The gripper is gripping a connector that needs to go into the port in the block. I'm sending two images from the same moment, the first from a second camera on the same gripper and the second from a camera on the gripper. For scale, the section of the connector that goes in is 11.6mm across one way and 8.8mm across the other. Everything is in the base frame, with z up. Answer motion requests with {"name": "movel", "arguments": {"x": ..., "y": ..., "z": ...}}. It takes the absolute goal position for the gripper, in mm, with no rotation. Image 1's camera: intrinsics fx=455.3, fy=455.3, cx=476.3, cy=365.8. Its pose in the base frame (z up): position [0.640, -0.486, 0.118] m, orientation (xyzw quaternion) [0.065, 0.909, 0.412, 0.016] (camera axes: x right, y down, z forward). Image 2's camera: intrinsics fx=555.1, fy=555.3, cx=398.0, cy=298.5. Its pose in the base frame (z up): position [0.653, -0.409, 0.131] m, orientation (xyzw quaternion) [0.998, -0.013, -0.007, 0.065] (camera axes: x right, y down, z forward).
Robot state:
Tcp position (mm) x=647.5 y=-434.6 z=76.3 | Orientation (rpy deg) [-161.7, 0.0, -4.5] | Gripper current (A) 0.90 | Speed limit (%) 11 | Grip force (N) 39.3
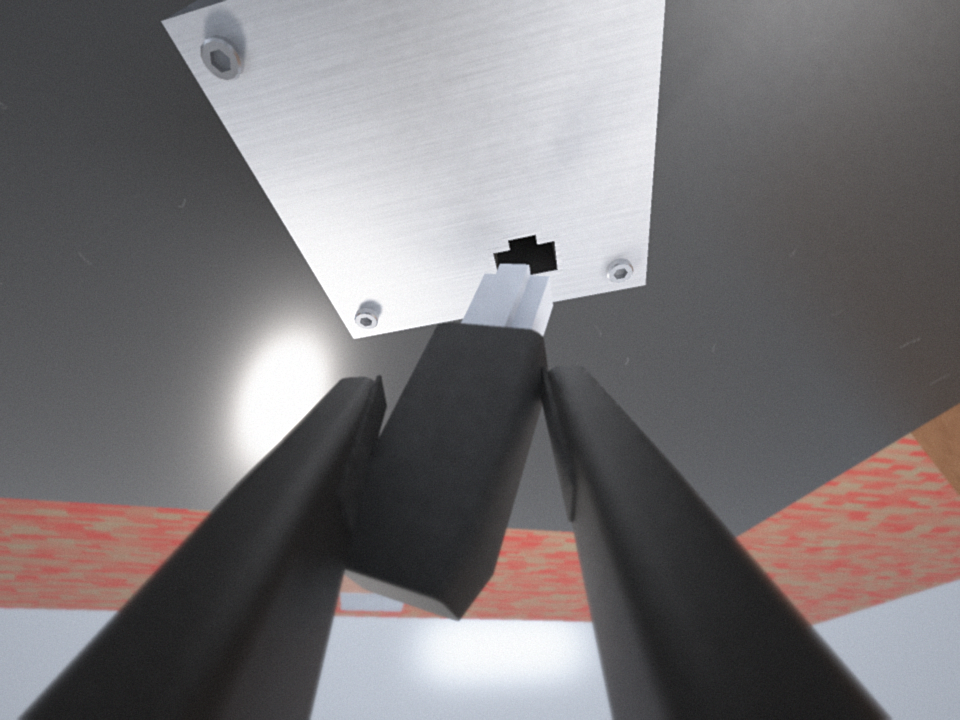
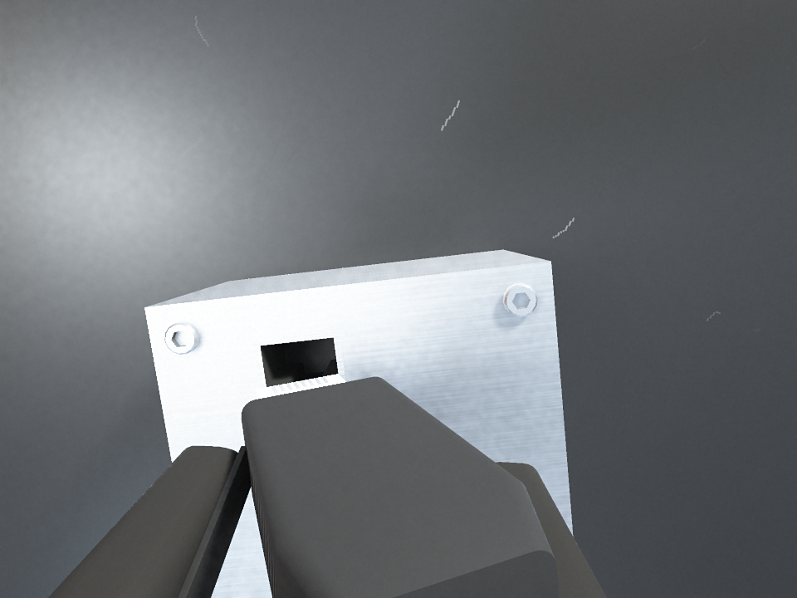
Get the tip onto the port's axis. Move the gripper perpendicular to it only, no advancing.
{"name": "movel", "arguments": {"x": 645.3, "y": -431.5, "z": 76.3}}
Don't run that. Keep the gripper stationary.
{"name": "movel", "arguments": {"x": 647.5, "y": -434.6, "z": 76.3}}
